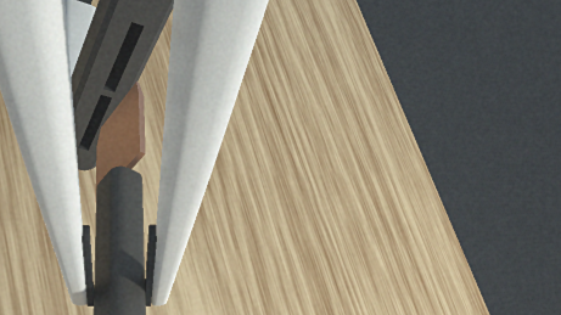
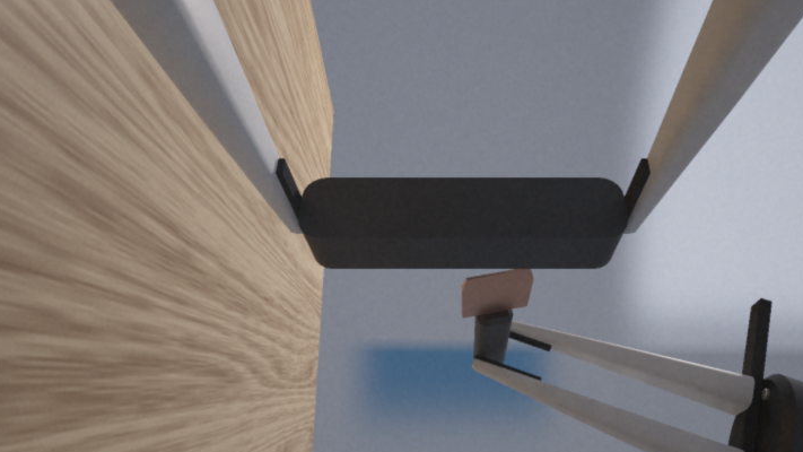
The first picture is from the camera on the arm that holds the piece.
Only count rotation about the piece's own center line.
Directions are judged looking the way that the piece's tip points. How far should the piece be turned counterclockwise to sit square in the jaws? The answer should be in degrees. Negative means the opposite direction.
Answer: +32
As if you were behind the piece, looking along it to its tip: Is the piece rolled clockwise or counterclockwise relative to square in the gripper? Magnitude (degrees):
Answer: 32° clockwise
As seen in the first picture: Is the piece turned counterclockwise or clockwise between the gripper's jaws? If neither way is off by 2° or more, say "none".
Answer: Clockwise
